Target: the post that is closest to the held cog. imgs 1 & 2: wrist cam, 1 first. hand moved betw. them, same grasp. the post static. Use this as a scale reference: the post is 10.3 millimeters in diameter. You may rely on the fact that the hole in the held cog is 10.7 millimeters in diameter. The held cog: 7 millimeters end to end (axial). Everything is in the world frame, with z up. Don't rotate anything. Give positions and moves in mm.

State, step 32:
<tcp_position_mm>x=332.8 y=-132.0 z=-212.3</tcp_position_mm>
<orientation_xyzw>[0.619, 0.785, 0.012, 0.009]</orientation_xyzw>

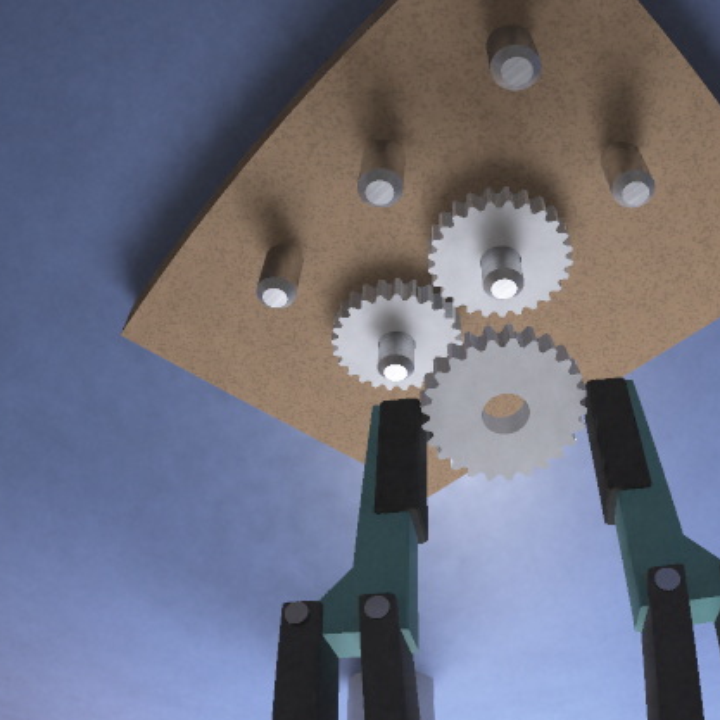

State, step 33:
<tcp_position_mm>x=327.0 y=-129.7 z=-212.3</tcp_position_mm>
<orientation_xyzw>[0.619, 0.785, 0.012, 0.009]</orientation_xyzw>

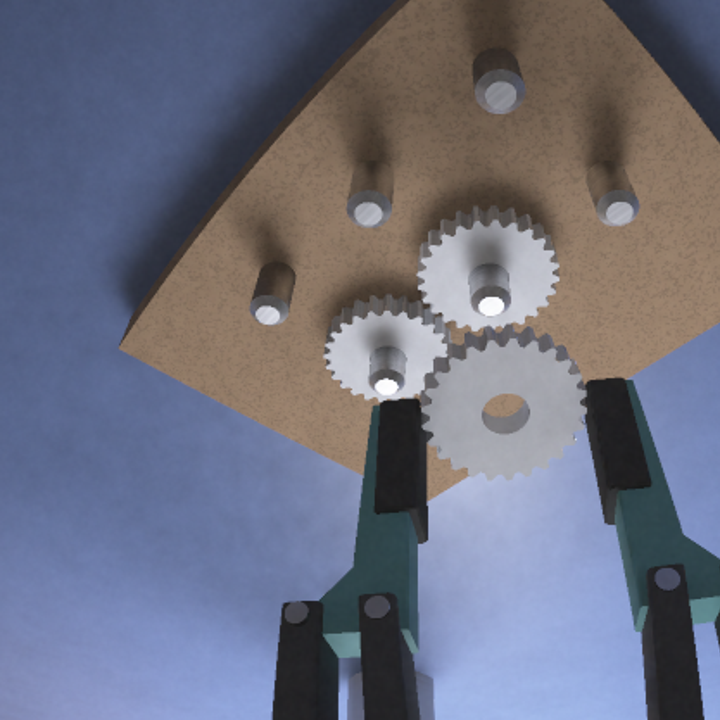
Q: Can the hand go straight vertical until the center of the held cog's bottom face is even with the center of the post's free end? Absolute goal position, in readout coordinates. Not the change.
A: x=327.0 y=-129.7 z=-238.9
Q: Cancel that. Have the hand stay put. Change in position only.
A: x=0.0 y=0.0 z=0.0
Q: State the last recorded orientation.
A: [0.619, 0.785, 0.012, 0.009]
